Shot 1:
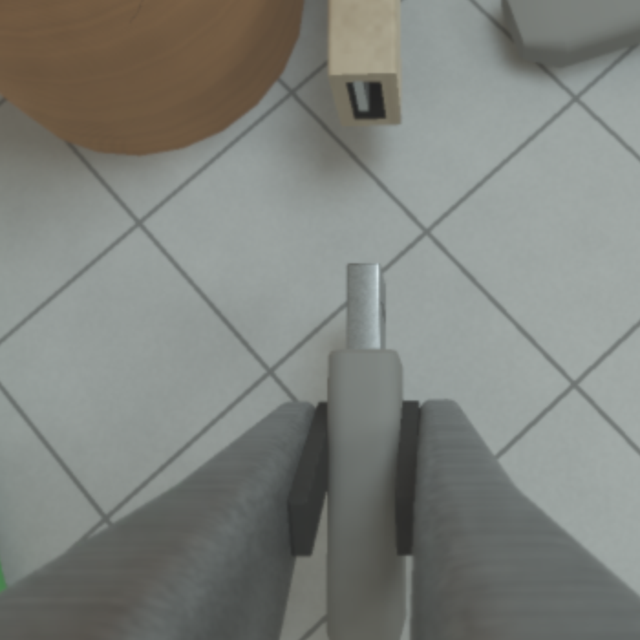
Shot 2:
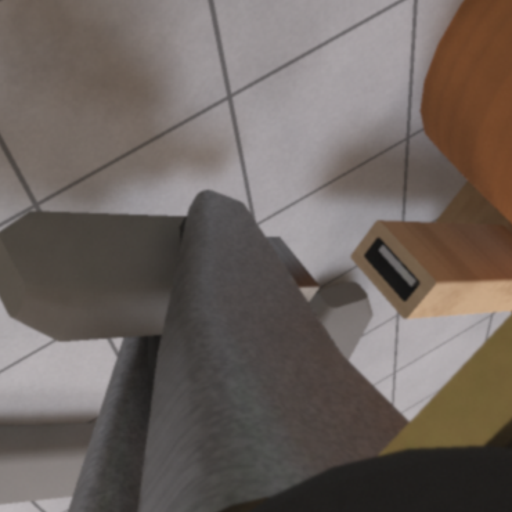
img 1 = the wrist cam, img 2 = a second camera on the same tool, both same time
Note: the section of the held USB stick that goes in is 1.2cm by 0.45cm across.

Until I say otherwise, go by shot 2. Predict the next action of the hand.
It's lined up and straight, so slide it straight in.
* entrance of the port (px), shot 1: (367, 101)
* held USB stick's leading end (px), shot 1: (367, 273)
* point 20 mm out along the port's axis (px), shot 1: (367, 232)
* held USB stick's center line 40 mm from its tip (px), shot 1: (368, 571)
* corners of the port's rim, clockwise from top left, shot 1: (345, 82), (381, 80), (386, 119), (354, 120)
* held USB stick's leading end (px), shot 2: (293, 270)
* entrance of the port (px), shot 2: (391, 269)
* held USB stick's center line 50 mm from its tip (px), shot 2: (21, 275)
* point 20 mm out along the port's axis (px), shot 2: (317, 270)
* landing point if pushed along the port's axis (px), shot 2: (391, 268)
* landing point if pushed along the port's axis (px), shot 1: (366, 101)
